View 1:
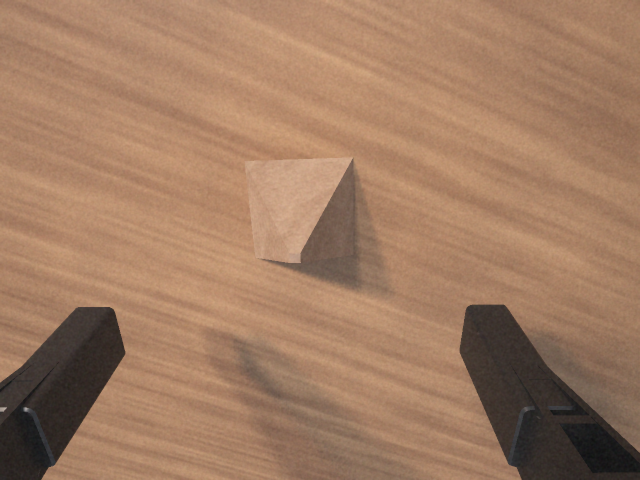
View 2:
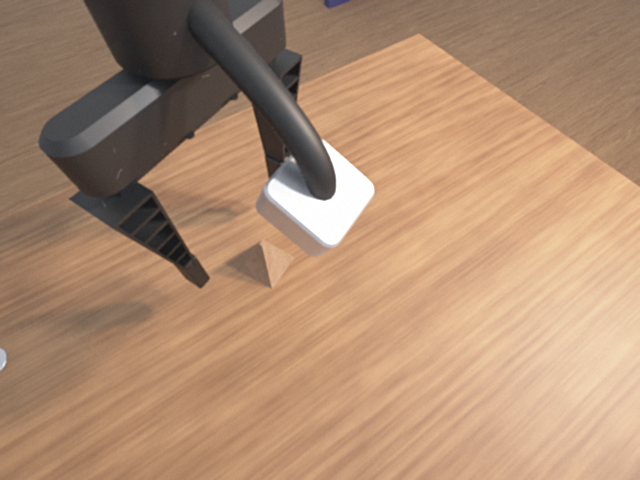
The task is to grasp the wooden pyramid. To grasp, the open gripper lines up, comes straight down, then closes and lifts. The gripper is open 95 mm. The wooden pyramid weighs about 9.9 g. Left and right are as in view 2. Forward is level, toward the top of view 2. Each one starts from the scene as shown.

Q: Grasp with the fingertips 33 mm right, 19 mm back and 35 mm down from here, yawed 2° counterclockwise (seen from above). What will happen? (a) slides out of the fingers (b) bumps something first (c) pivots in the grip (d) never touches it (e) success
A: e

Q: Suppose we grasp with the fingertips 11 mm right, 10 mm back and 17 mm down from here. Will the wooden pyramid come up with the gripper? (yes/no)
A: yes

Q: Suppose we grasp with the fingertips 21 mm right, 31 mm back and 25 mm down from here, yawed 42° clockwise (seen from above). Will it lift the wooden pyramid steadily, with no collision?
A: No
